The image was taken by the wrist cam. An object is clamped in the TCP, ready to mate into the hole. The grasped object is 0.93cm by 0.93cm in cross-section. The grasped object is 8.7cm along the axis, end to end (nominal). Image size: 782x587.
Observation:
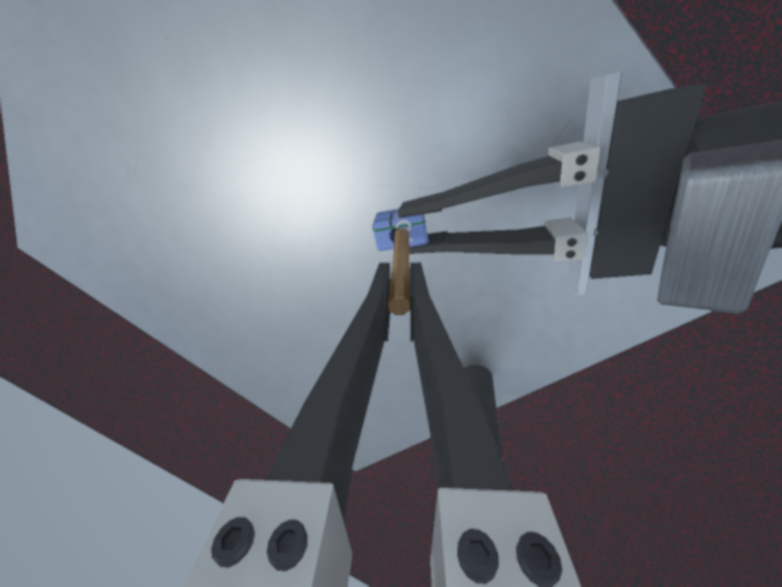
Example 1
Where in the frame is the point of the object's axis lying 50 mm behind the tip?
[400, 267]

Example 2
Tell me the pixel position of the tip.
[402, 234]

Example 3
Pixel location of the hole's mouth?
[396, 235]

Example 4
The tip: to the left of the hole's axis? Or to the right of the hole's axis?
right

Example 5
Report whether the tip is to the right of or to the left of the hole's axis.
right

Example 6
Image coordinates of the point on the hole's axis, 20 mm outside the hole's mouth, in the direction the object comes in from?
[395, 246]

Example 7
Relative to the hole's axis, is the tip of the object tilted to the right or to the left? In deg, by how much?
0°

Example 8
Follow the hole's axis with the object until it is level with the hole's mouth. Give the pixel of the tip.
[402, 234]

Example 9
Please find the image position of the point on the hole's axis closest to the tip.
[396, 235]

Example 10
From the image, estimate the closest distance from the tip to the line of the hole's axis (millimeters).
3.9 mm
